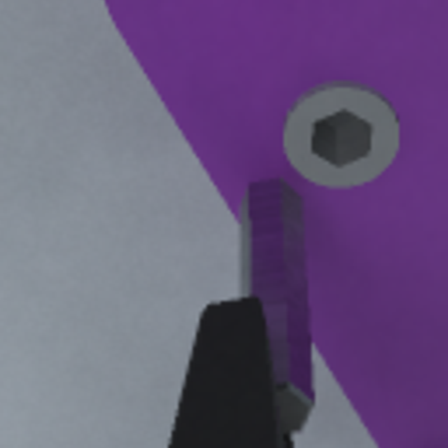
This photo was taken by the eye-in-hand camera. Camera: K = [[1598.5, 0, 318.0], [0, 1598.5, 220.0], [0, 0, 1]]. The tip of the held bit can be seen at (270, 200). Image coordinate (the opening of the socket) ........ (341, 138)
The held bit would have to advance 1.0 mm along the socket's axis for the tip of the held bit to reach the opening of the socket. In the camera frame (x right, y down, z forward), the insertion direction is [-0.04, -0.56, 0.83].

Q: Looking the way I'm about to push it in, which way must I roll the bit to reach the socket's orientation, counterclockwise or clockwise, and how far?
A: Counterclockwise, 15°.

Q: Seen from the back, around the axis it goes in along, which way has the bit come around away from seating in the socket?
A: Clockwise

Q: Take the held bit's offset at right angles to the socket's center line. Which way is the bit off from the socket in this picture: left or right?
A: left
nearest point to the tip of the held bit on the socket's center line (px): (342, 143)

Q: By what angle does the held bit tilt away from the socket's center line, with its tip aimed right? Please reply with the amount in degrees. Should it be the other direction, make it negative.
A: 0

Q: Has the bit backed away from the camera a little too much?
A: Yes

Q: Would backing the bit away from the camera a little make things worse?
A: Yes
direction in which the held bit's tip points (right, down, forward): [-0.04, -0.56, 0.83]
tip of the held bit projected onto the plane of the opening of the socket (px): (270, 195)
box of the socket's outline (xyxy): [311, 110, 372, 166]
